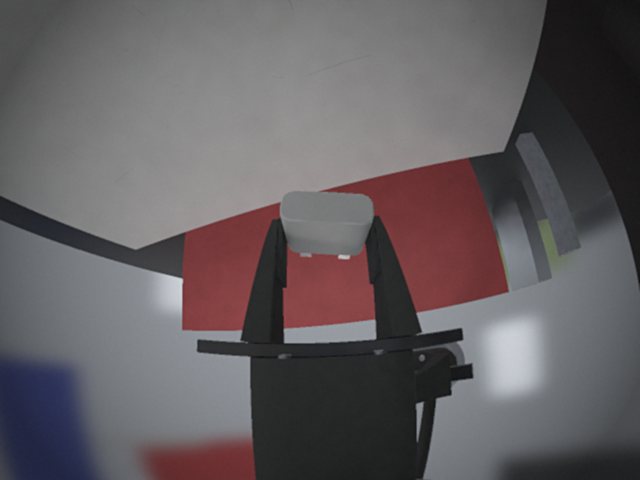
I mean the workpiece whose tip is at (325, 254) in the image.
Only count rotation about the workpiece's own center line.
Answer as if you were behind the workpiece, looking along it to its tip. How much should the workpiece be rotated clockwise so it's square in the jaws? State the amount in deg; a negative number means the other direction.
-6
